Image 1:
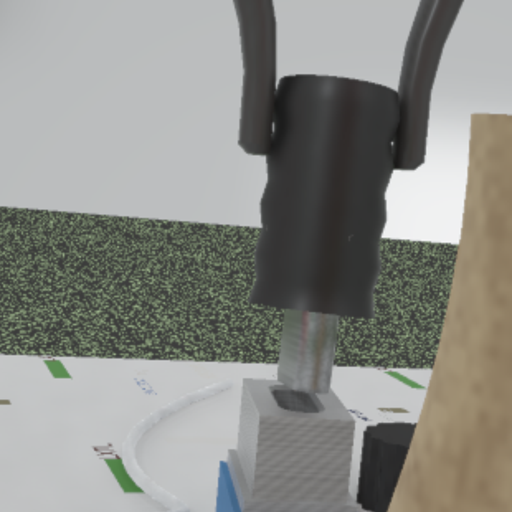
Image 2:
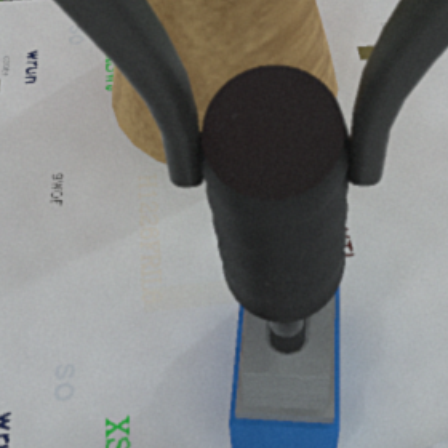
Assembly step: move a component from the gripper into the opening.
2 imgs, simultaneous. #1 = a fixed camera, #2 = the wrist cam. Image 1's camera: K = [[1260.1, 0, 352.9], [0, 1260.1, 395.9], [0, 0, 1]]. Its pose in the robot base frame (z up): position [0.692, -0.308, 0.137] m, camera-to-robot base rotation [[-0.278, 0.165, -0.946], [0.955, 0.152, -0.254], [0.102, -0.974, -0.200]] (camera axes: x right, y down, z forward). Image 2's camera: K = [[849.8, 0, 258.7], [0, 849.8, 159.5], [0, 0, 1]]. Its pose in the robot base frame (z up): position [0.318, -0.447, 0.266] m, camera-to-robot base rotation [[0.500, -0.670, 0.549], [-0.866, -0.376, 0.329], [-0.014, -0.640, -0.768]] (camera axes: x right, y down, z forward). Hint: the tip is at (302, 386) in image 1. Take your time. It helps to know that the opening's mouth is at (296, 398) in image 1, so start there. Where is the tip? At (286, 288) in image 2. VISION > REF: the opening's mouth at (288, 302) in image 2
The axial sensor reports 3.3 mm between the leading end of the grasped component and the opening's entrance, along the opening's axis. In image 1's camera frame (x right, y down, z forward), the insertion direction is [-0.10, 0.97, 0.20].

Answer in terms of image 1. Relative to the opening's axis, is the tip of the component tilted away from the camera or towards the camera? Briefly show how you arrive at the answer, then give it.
If it were straight, the component would be seen about 79° from end-on
It's seen about 85° from end-on
Its rear end leans 85 - 79 = 6° away from the camera, so its tip points towards the camera
Final answer: towards
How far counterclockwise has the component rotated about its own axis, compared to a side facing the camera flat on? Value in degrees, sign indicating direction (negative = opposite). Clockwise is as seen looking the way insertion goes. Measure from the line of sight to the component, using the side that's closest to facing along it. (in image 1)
12
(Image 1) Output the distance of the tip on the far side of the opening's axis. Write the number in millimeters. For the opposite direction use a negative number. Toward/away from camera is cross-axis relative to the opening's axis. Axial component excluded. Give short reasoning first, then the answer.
Image 1: tip at (302, 386), opening at (296, 398)
Image 2: tip at (286, 288), opening at (288, 302)
Let g be the gap along the axis, d the offset away from image 1's camera, and s the offset to the right in image 1
s ≈ 1.1 mm
In image 1 it looks 2.8 mm out along the axis: 0.98 g + 0.21 d = 2.8
In image 2 it looks 3.4 mm out along the axis: 0.51 g - 0.85 d + 0.15 s = 3.4
Solving: g = 3.3 mm, d = -1.9 mm
Final answer: -1.9
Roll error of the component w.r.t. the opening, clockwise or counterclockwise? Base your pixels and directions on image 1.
counterclockwise
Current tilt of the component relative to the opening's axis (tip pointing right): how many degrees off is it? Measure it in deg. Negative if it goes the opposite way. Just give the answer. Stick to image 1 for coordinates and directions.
-1
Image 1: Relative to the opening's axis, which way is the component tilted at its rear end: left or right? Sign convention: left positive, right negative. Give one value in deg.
-1
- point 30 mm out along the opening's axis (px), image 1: (308, 270)
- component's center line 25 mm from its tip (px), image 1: (315, 279)
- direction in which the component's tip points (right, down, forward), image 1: [-0.12, 0.99, 0.09]
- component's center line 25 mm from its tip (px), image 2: (282, 241)
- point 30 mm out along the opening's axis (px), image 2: (290, 234)
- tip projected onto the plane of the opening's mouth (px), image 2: (286, 295)
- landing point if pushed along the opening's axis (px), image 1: (300, 400)
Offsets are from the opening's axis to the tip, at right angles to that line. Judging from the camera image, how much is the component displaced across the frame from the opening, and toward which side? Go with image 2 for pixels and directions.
0.8 mm toward the left
